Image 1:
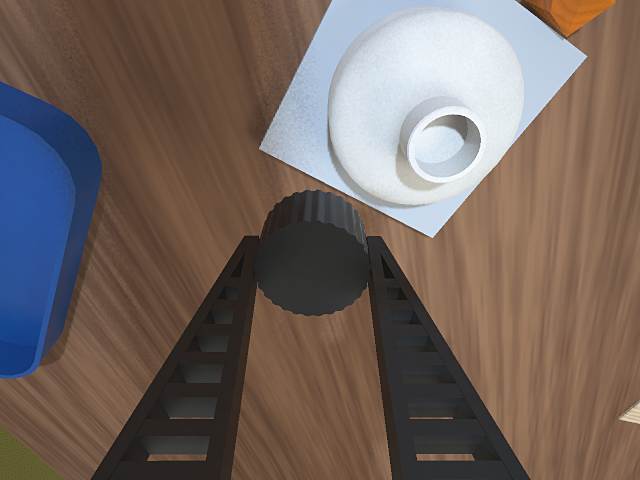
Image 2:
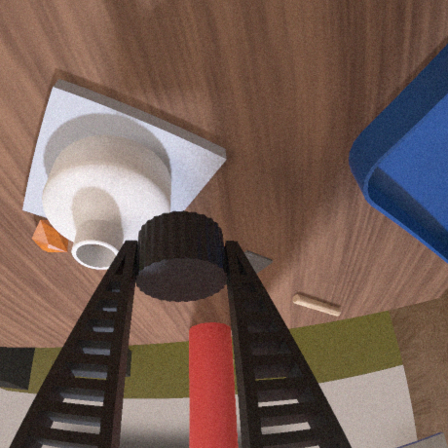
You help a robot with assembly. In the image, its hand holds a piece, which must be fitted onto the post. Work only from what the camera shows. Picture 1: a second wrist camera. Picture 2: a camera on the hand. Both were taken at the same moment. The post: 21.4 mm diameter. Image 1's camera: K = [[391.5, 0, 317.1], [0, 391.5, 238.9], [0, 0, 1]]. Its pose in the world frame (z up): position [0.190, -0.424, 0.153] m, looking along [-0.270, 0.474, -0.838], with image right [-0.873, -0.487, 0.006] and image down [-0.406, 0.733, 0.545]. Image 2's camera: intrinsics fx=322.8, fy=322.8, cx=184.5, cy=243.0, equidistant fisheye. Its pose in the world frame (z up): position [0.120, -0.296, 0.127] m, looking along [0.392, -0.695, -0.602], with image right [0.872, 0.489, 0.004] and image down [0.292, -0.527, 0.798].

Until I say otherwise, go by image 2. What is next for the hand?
Move the piece 31 mm left and 29 mm to the far side. Then slide it straight on.
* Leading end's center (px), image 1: [314, 236]
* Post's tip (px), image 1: [447, 147]
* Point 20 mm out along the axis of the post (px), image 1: [472, 178]
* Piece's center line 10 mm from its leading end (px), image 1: [312, 256]
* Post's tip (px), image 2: [96, 256]
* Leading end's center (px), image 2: [180, 238]
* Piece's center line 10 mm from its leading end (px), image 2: [181, 263]
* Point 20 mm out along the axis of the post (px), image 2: [88, 298]
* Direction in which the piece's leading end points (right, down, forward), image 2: [-0.03, -0.82, 0.58]
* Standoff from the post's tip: 8 mm
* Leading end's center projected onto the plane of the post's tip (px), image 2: [180, 219]
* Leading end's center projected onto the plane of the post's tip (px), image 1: [314, 221]

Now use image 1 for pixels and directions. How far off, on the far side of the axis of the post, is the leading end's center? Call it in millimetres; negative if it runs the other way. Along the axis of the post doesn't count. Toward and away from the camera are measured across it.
9

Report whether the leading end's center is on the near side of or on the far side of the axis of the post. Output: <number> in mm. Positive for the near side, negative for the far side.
-9

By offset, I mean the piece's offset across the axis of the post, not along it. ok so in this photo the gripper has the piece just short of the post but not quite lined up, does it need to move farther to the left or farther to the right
farther to the right
